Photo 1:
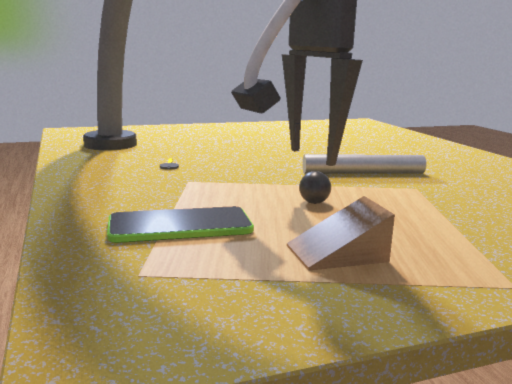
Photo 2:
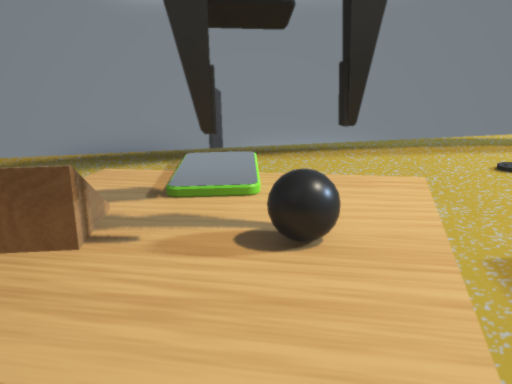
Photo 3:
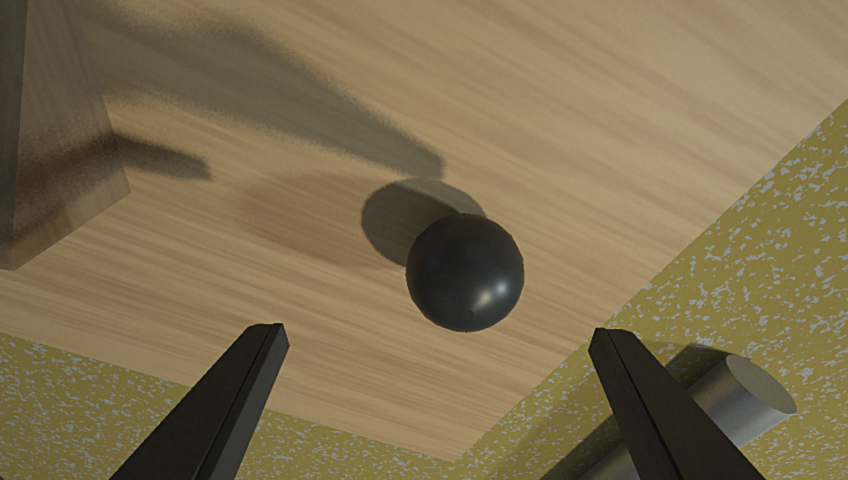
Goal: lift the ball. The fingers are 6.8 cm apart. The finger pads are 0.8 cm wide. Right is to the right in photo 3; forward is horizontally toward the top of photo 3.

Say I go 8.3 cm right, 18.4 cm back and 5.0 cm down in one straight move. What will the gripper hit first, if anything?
The steel rod
